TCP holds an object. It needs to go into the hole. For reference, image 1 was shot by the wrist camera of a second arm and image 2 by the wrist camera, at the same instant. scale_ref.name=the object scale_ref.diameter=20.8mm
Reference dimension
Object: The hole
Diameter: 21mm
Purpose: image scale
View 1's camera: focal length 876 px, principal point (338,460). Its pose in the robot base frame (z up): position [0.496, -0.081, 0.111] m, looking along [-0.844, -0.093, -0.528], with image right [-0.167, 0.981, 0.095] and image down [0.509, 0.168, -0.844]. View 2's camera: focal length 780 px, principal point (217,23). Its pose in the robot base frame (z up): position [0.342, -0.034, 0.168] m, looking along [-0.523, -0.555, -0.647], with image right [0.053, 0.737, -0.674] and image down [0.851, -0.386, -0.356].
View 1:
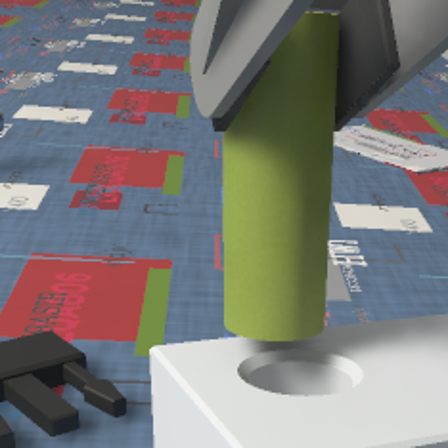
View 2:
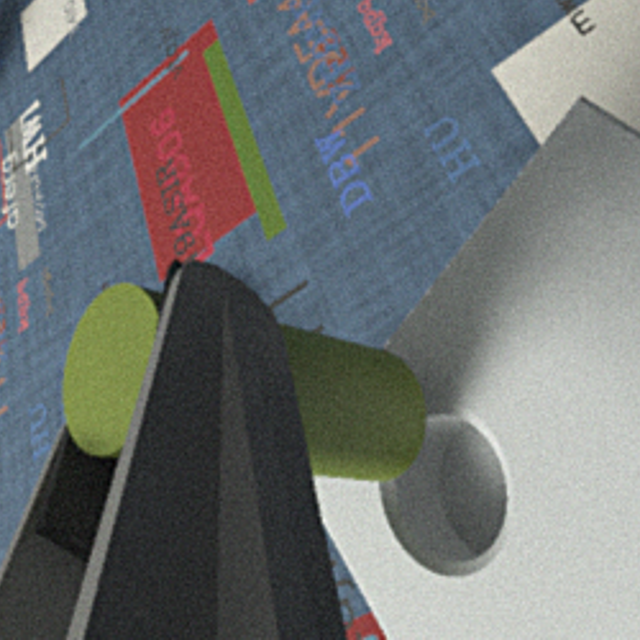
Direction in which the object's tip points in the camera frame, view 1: [-0.05, 0.89, 0.46]
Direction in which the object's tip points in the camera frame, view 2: [0.71, 0.40, 0.58]
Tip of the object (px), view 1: (274,324)
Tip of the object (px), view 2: (374,412)
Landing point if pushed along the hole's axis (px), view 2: (392,416)
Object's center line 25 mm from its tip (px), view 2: (278,395)

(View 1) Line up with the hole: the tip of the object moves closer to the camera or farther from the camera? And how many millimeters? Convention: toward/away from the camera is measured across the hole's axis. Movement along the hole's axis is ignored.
12 mm closer

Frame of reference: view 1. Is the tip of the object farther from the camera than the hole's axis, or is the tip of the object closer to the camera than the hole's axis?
Farther
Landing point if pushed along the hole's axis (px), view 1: (273,348)
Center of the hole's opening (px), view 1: (300,371)
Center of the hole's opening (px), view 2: (441,484)
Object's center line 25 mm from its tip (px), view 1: (277,201)
